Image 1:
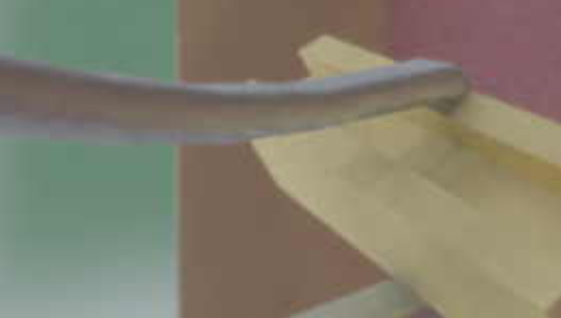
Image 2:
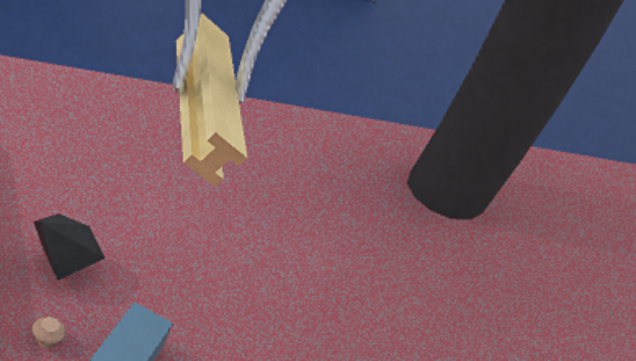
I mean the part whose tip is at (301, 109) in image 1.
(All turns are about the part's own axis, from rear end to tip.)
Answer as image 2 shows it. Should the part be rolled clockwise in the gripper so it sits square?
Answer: No
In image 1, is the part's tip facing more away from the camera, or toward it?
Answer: Away
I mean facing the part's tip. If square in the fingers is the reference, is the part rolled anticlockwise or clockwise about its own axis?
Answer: Clockwise
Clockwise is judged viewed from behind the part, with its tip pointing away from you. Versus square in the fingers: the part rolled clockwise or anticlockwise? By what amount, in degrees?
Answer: Anticlockwise, 28°
